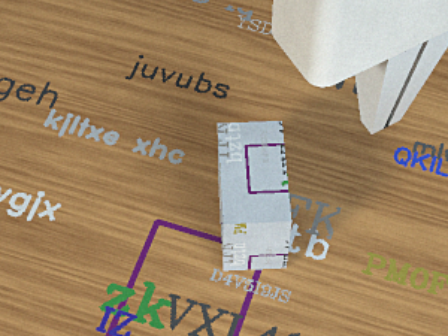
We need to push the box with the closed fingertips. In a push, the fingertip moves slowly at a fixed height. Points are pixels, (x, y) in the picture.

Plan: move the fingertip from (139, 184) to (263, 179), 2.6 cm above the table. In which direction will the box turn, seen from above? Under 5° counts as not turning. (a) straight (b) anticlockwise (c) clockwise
c
